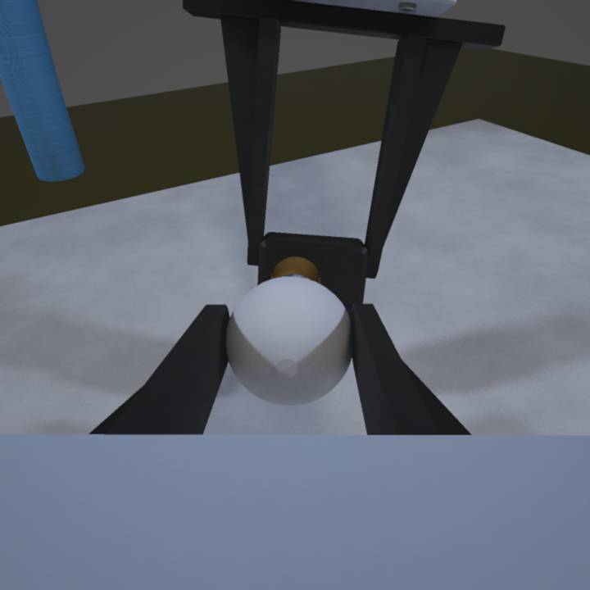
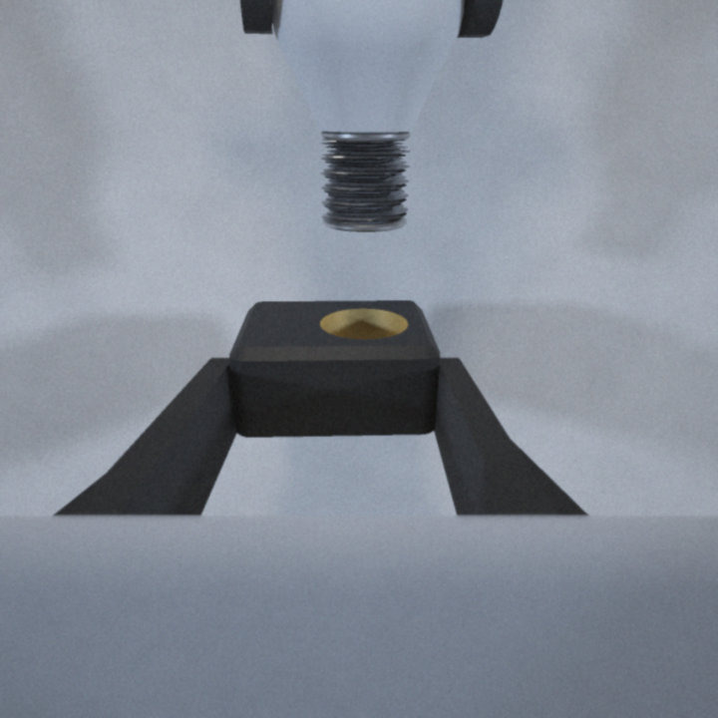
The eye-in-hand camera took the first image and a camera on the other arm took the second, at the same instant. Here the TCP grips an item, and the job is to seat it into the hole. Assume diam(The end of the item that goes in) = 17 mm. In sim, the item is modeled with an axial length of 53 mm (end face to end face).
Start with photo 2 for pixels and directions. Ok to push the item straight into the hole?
Yes. It's lined up and straight, so guide it straight in.
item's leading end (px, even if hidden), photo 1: (293, 297)
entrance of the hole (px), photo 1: (295, 280)
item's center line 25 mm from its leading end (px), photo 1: (291, 323)
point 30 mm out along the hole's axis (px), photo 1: (293, 306)
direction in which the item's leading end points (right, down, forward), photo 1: [0.03, -0.29, 0.96]
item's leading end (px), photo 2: (364, 224)
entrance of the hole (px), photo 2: (364, 323)
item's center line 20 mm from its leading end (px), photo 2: (365, 112)
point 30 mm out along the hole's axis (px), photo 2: (365, 173)
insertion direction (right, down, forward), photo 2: [0.00, 0.91, 0.41]
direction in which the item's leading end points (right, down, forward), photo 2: [0.00, 0.91, 0.41]
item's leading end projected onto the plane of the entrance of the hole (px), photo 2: (364, 323)
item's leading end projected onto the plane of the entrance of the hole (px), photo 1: (295, 280)
